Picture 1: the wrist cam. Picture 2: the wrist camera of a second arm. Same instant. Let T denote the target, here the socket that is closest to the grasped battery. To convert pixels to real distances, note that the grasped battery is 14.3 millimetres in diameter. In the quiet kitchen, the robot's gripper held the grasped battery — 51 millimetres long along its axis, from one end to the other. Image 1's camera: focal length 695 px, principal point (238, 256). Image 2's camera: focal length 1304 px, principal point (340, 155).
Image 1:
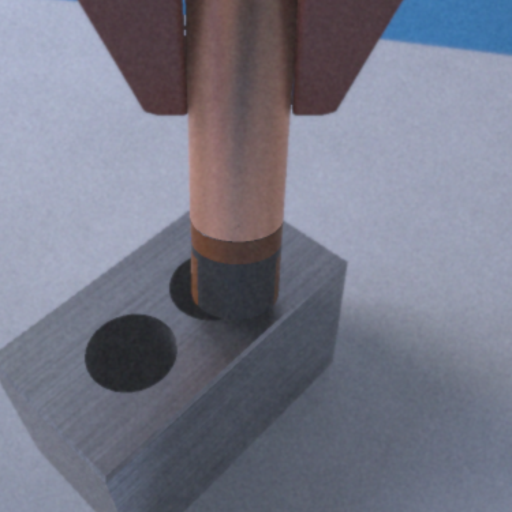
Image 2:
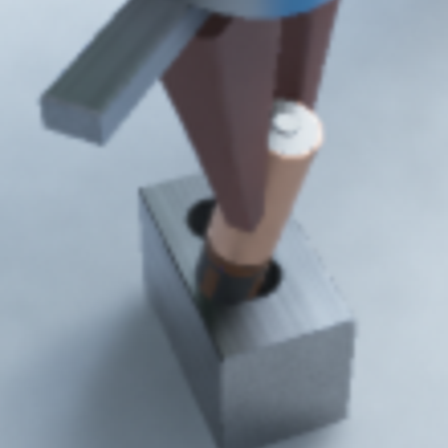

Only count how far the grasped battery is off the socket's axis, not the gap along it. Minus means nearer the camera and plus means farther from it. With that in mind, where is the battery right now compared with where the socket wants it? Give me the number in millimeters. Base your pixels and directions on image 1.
-3.4 mm
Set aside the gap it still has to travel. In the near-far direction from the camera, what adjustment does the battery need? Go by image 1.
Move it farther from the camera.
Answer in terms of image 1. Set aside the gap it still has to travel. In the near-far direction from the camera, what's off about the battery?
It's too near the camera.
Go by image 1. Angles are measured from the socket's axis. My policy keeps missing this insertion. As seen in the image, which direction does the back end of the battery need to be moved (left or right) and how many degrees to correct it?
Left, 3 degrees
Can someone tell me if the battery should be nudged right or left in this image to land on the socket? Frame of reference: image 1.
It should be nudged left.
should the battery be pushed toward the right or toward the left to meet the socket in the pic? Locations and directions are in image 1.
toward the left
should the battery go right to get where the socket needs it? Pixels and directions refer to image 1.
no
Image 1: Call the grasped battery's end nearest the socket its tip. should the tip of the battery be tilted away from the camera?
yes
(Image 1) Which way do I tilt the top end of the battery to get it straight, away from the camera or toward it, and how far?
Toward the camera, 15 degrees
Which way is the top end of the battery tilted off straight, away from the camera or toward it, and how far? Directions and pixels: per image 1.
Away from the camera, 15 degrees
